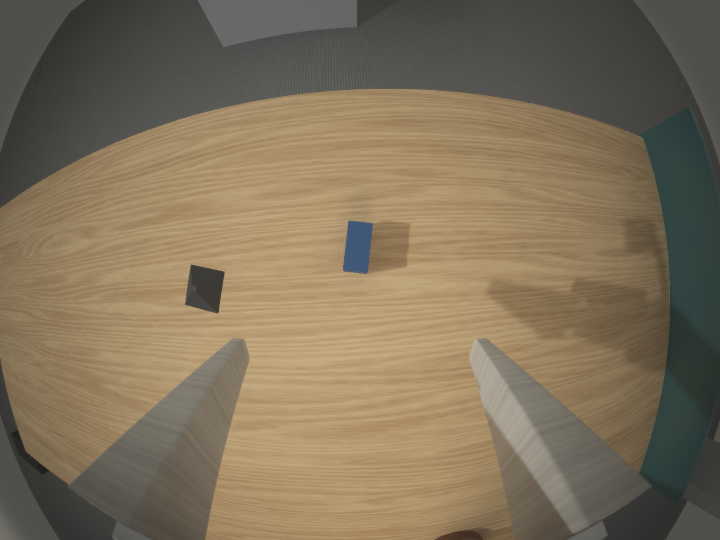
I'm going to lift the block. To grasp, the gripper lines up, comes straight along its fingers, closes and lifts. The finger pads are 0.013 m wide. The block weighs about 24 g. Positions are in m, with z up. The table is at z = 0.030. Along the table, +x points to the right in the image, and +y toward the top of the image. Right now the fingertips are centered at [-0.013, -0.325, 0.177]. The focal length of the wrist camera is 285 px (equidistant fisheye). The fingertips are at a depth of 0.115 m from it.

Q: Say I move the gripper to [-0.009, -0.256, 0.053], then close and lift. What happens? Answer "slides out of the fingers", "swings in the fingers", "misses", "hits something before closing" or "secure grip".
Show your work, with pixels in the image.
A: Open fingertips: [307, 237] and [420, 237]
Their height above the table: 0.023 m
Way in: clear.
The fingers overlap it by 0.014 m from their tips.
Width at the pads: 0.021 m
Once gripped, the pads press on it head-on.
Weight: about 24 g
Center of mass: [358, 248]
The pads can hold that.
Answer: secure grip
